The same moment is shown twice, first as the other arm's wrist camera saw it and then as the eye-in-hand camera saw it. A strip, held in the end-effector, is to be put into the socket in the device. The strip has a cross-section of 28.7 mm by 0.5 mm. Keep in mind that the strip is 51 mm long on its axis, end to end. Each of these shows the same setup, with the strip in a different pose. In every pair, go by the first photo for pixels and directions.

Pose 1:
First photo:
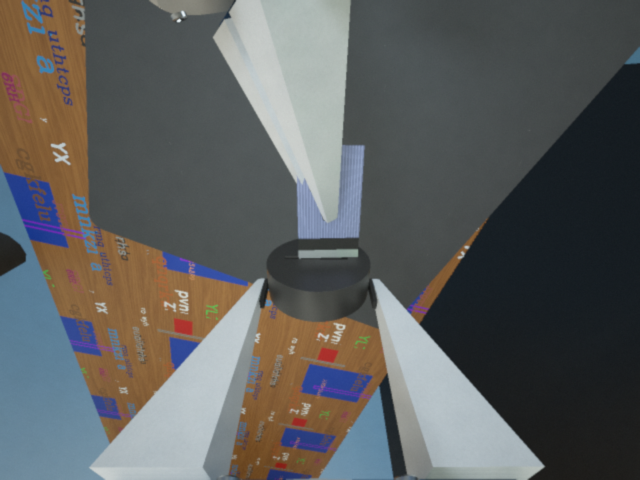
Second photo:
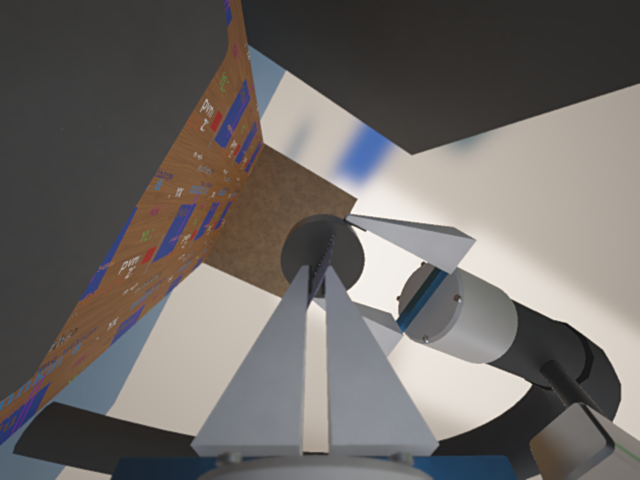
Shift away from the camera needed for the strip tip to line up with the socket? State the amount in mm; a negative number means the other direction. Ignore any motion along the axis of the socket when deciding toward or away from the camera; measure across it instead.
-0.1

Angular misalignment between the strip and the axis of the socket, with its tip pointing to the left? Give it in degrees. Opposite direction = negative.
0
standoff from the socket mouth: 0.3 mm

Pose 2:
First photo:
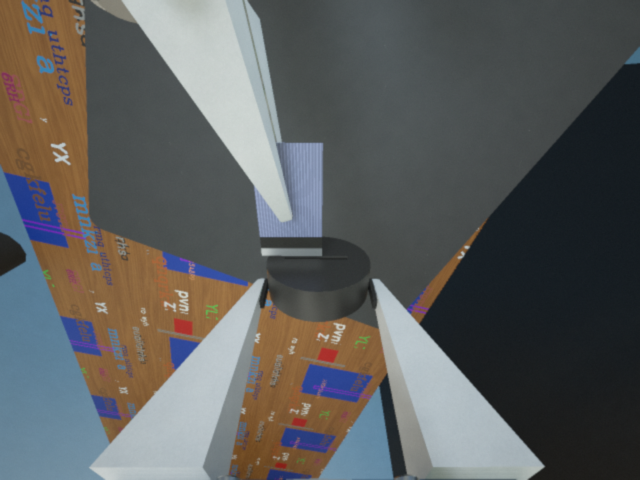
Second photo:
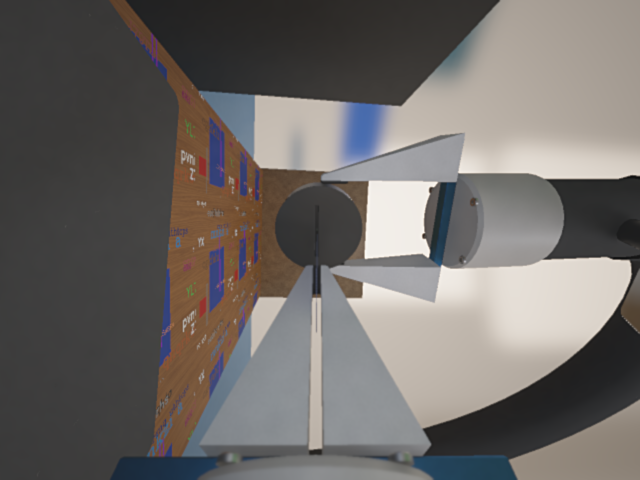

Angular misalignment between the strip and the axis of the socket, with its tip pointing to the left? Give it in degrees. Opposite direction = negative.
0
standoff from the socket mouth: 1.6 mm

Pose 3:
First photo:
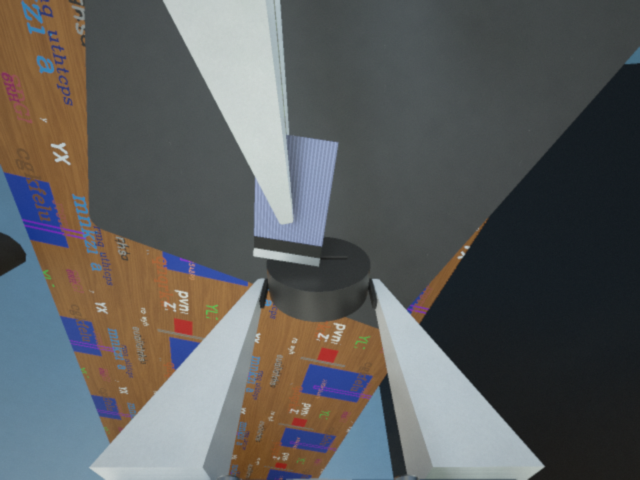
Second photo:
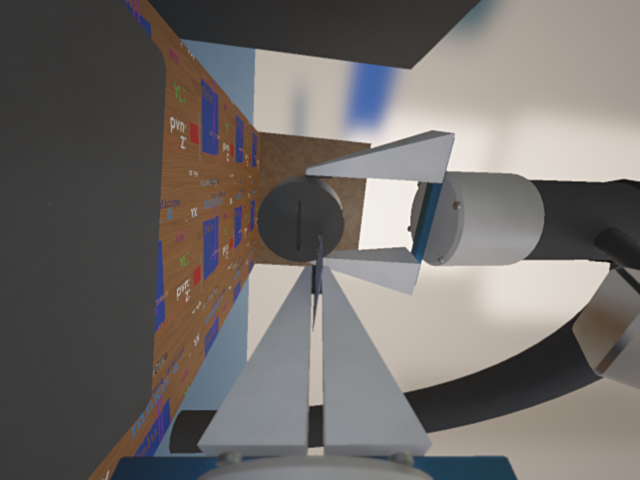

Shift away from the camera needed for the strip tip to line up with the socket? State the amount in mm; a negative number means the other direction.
10.6

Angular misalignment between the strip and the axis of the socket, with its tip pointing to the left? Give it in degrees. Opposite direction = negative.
7
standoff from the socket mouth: 5.5 mm

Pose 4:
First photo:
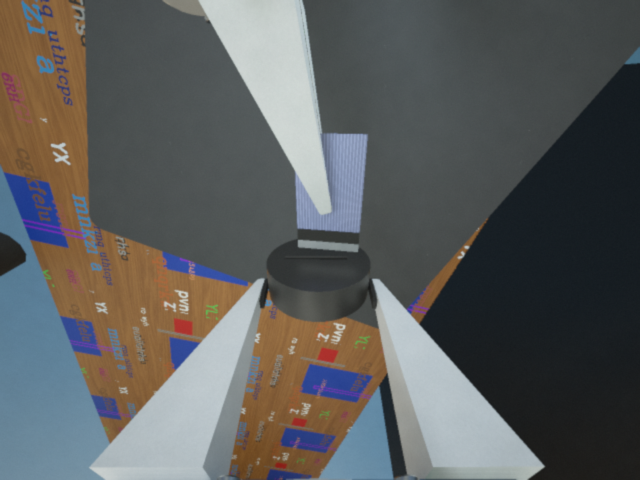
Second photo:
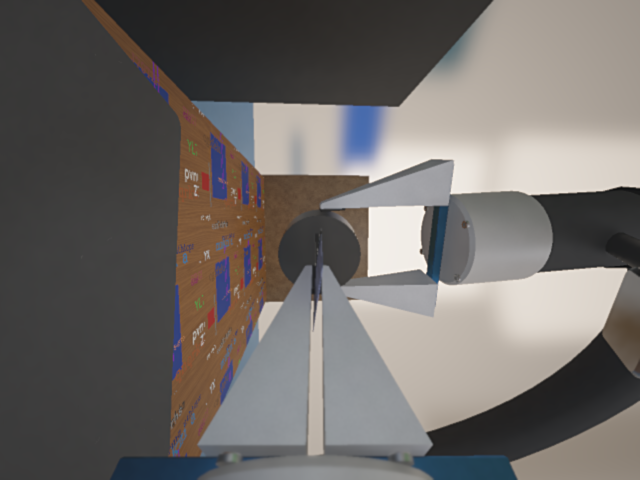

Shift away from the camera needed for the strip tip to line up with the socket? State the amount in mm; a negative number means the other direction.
0.2

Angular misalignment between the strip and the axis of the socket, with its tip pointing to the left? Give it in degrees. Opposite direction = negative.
0
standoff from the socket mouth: 5.0 mm

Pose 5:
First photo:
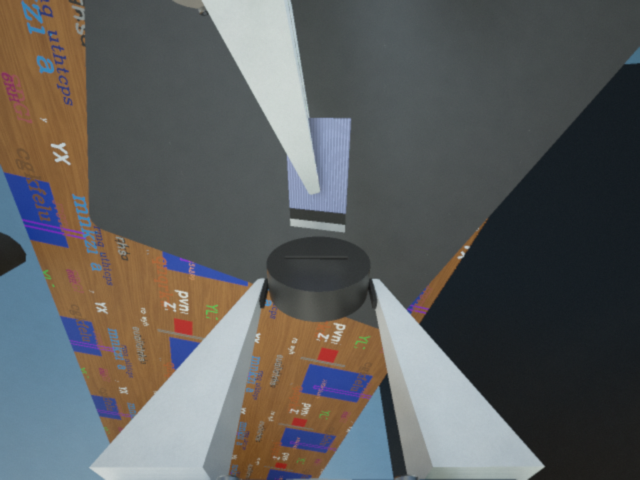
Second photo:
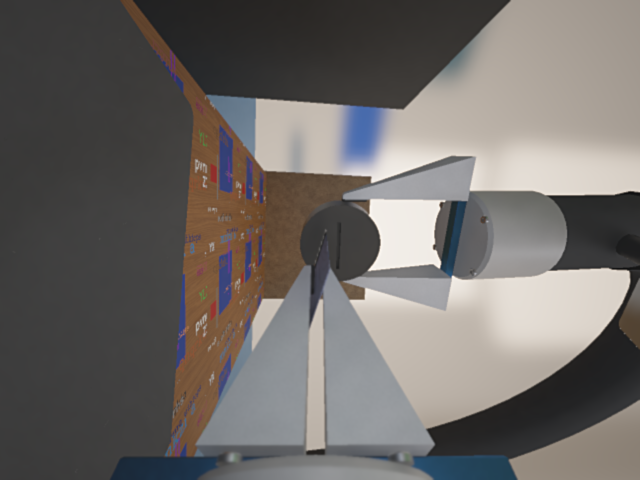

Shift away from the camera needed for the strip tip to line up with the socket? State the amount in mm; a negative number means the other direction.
-12.1

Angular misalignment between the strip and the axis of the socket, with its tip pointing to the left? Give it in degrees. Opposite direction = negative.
0
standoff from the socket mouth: 10.0 mm

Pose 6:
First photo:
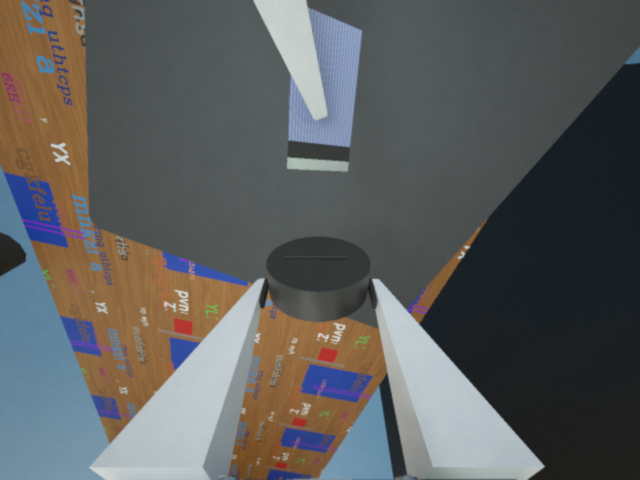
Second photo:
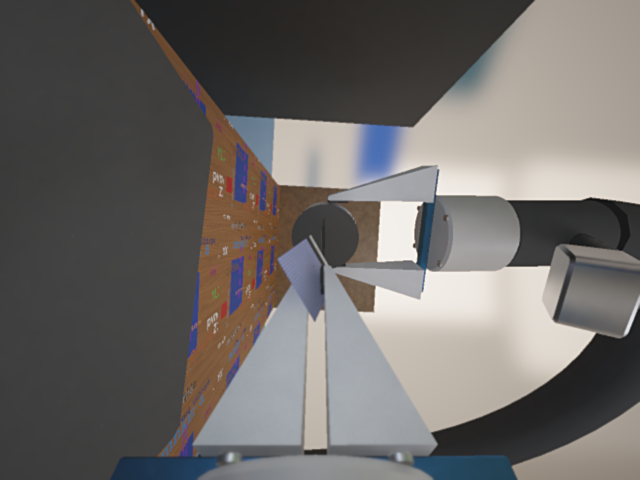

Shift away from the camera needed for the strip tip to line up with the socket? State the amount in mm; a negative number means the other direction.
1.5

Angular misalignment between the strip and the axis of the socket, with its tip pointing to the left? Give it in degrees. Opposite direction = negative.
4
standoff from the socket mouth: 42.4 mm
